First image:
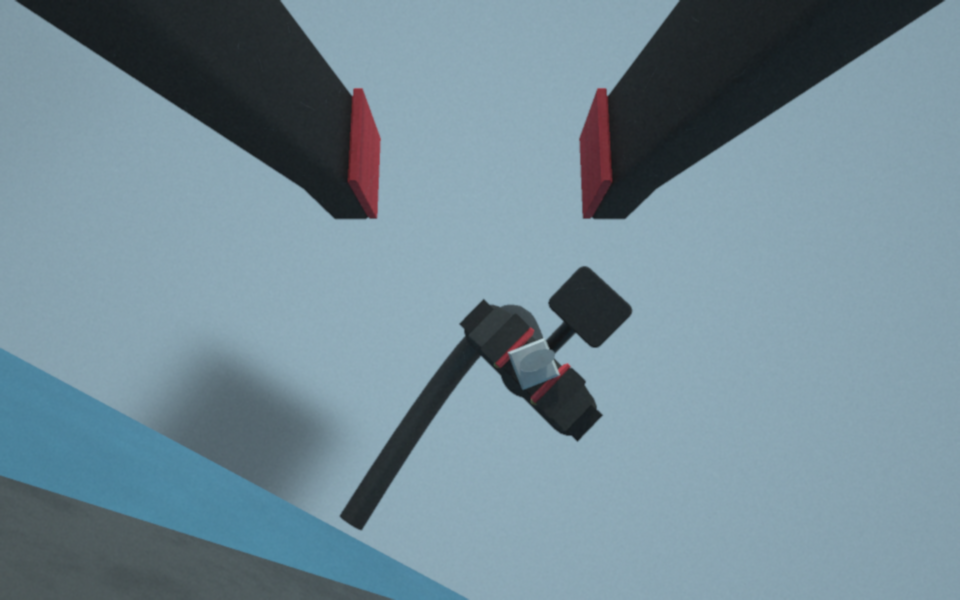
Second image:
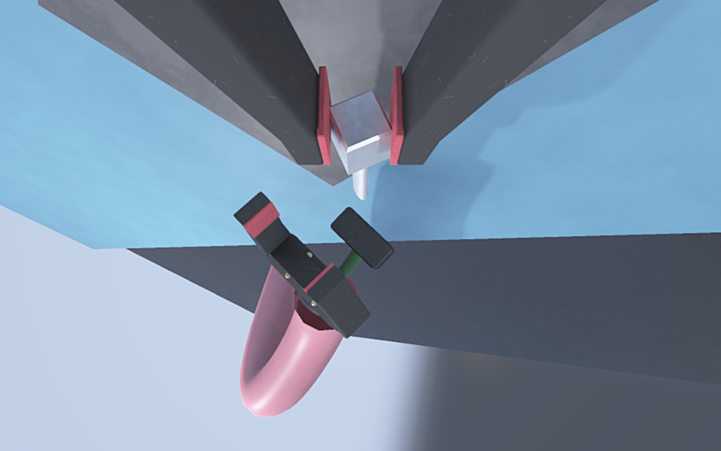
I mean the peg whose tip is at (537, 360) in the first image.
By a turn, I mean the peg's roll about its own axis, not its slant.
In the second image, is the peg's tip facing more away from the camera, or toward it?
away
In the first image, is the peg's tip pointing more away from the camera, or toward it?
toward
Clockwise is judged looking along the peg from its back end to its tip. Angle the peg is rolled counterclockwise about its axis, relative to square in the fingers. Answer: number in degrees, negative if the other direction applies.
23.9
